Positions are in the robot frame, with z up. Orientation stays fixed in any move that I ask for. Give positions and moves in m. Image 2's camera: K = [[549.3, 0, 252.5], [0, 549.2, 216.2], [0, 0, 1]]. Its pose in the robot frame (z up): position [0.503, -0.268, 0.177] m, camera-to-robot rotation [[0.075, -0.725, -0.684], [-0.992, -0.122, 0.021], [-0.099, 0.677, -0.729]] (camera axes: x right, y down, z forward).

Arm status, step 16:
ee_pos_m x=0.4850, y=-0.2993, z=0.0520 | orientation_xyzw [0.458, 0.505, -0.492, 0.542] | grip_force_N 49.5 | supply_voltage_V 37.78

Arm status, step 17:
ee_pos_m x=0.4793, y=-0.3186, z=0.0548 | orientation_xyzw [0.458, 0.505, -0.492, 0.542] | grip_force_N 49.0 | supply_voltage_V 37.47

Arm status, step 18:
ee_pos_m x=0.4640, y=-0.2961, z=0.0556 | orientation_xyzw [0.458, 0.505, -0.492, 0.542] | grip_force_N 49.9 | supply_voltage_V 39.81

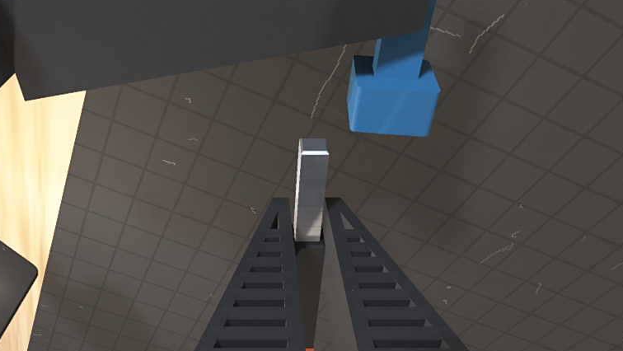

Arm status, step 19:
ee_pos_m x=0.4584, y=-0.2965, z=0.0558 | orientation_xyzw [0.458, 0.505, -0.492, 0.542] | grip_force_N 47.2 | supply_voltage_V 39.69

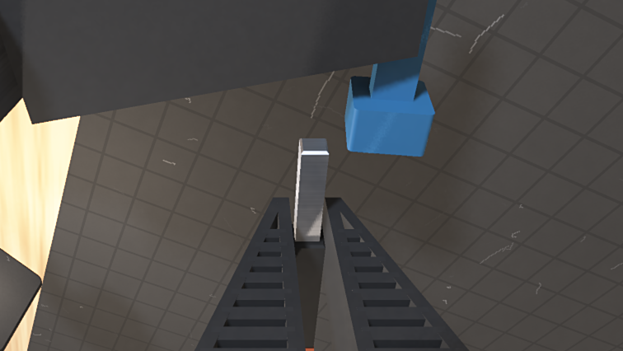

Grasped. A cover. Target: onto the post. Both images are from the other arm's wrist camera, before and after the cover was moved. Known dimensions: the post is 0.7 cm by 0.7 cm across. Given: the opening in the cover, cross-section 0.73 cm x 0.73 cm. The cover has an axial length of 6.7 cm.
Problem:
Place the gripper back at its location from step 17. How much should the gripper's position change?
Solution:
x=0.0209, y=-0.0221, z=-0.0010

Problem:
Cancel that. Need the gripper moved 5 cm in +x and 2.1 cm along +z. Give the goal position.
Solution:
x=0.5084, y=-0.2965, z=0.0768
